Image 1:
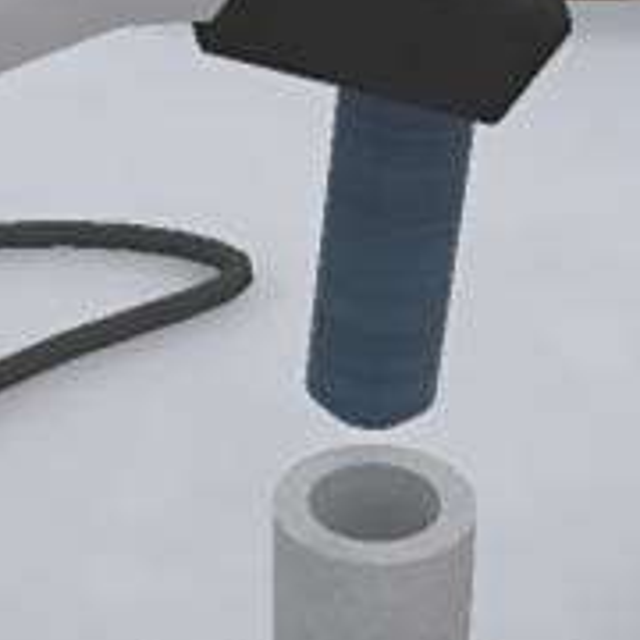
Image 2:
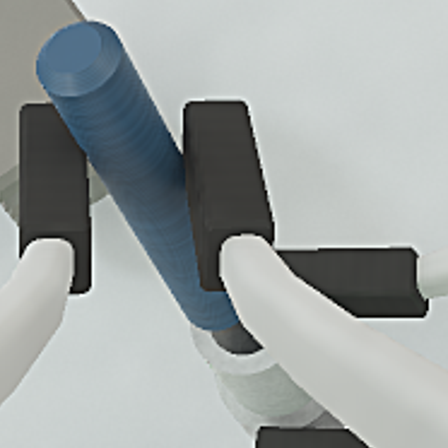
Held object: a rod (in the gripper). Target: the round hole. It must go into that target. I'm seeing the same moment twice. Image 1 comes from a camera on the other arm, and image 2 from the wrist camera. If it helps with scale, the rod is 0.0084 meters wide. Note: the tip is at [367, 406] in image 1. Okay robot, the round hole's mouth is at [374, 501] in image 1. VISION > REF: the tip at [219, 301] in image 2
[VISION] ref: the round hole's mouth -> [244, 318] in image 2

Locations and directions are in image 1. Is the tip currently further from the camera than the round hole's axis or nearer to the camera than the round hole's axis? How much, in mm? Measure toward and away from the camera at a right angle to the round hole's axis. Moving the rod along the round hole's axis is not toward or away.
Further, 1.1 mm
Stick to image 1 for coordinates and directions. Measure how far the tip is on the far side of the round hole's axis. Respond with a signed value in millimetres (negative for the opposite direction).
1.1
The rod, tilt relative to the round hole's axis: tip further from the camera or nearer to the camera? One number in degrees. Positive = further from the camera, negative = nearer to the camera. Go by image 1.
-1
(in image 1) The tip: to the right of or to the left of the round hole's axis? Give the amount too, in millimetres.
Left, 0.6 mm
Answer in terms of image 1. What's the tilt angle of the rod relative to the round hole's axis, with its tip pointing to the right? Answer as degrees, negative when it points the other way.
-5
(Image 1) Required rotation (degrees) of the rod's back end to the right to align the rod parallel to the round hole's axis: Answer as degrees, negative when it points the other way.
-5
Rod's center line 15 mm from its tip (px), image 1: [394, 199]
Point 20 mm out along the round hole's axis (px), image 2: [199, 252]
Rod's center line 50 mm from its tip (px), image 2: [79, 59]
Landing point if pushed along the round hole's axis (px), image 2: [234, 322]
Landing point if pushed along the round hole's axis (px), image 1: [365, 491]
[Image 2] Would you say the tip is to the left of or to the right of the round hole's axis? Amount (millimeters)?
Left, 1.2 mm
